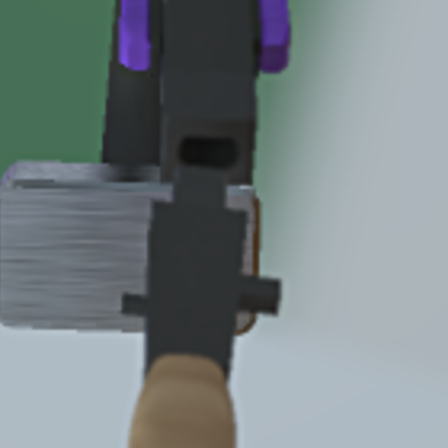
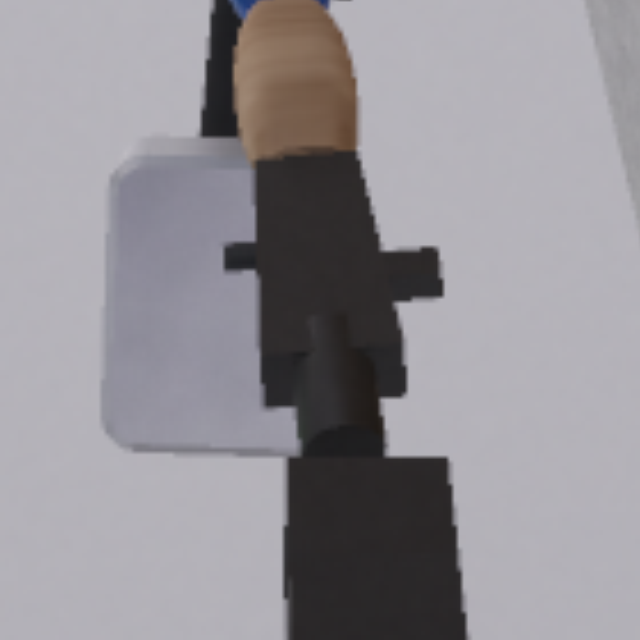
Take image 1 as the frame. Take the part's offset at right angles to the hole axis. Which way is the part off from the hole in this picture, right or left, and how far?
Left, 0.9 mm
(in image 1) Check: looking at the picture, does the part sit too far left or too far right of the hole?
Too far left
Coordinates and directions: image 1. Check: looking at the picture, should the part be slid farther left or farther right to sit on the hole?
Farther right
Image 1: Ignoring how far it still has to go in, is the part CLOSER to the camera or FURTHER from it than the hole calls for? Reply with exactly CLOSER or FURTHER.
CLOSER
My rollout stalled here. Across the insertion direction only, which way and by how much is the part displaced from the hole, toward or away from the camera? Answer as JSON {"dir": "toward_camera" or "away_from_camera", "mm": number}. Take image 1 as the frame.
{"dir": "toward_camera", "mm": 0.9}
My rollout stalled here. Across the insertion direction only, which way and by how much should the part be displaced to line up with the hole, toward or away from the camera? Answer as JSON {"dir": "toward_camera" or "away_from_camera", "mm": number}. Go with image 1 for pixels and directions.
{"dir": "away_from_camera", "mm": 0.9}
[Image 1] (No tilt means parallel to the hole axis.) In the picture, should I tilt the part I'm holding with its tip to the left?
Yes
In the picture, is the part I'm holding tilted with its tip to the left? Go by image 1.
No
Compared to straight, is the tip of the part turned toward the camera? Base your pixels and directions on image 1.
Yes
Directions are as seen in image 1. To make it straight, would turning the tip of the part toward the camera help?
No
